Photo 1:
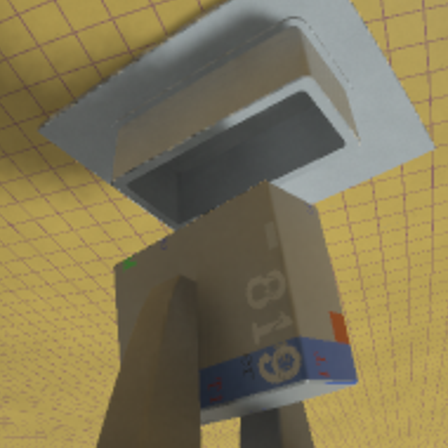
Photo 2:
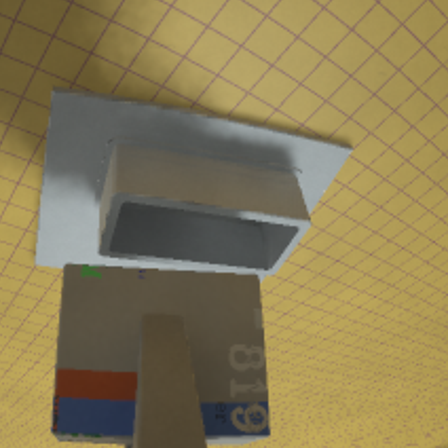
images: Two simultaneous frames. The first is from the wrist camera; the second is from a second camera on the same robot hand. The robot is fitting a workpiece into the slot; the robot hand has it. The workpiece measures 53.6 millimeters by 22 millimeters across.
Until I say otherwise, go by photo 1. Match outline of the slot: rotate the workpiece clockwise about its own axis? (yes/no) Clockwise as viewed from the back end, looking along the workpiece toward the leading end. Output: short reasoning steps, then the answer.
Across its leading end, its midline runs from (143, 272) to (291, 194)
Matched to the slot, that would run from (135, 270) to (298, 198)
So it's rolled about 7° anticlockwise
Answer: yes

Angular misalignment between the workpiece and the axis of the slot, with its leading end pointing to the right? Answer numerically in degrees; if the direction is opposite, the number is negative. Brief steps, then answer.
Leading end at (209, 238)
30 mm back along its center line: (226, 350)
If it were straight, that would be at (212, 345)
The difference has a component of 13.8 px to the right
At about 4.32 px/mm, that's 13.8 / 4.32 = 3.2 mm
Its back end leans asin(3.2 / 30) = 6° that way, so its leading end points to the left
Answer: -6

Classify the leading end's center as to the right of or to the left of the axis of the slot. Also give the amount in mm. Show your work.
Leading end at (209, 238), slot at (233, 165)
Gap along the axis ≈ 13.0 mm
Pushed straight in, it lands at (208, 198)
Its miss has a component of 25.5 px to the left
Scale that way ≈ 3.81 px/mm
Offset = 25.5 / 3.81 = 6.7 mm
Answer: left, 6.7 mm

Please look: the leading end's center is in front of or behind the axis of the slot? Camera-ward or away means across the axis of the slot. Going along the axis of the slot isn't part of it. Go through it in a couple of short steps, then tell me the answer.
Photo 1: leading end at (209, 238), slot at (233, 165)
Photo 2: leading end at (158, 284), slot at (204, 239)
Let g be the gap along the axis, d the offset away from photo 1's camera, and s the offset to the right in photo 1
s ≈ -6.7 mm
In photo 1 it looks 18.2 mm out along the axis: 0.74 g + 0.67 d + 0.02 s = 18.2
In photo 2 it looks -14.6 mm across the axis (right is positive): -0.84 d + 0.54 s = -14.6
Solving: g = 12.9 mm, d = 13.1 mm
Answer: behind

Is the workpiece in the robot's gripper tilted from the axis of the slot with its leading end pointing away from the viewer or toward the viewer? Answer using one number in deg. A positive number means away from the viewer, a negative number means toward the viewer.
-9
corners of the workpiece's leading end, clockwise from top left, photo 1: (114, 264), (264, 180), (315, 206), (169, 279)
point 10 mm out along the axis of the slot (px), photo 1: (235, 196)
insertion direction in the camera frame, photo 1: [-0.02, -0.77, 0.64]
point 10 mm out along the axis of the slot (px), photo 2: (208, 266)
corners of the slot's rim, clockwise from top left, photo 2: (122, 201), (301, 227), (270, 270), (108, 251)
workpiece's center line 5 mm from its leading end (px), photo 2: (158, 300)
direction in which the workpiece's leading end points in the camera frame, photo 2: [0.01, -0.88, 0.47]
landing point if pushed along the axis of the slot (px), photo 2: (157, 248)
